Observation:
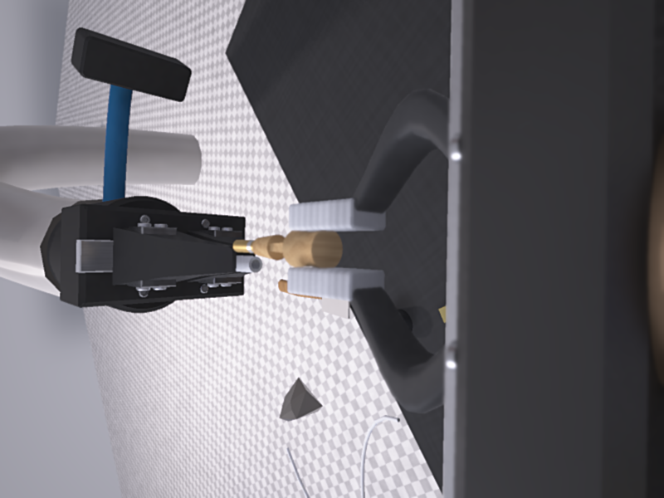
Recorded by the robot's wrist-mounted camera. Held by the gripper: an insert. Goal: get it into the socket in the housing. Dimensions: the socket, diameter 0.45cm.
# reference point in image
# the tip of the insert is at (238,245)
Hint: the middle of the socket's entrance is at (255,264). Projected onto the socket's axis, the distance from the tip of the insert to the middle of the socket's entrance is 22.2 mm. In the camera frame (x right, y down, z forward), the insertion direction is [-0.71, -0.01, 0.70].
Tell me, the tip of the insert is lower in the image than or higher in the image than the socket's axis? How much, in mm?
higher, 7 mm

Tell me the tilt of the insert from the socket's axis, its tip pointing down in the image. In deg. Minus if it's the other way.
-1.0

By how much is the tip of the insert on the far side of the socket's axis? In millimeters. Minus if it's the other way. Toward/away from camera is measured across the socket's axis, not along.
-24

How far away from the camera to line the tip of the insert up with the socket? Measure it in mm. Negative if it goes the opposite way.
24

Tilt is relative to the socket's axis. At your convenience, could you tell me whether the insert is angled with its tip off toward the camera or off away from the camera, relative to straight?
Away

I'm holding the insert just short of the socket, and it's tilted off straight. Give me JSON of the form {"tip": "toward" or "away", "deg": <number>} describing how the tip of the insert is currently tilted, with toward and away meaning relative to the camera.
{"tip": "away", "deg": 3.3}

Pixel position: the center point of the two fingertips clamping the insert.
(305,248)

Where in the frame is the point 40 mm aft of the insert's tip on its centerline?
(311,248)

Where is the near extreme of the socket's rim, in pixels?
(251,264)

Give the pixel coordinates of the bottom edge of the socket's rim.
(255,269)

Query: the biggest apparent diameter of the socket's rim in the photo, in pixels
11 px

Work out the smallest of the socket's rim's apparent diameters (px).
9 px

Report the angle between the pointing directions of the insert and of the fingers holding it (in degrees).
3.4°

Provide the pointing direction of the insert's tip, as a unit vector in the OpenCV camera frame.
[-0.67, -0.03, 0.74]

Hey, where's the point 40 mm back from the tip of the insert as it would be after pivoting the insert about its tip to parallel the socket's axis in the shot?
(317,246)

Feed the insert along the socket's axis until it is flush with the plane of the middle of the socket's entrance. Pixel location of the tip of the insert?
(205,245)
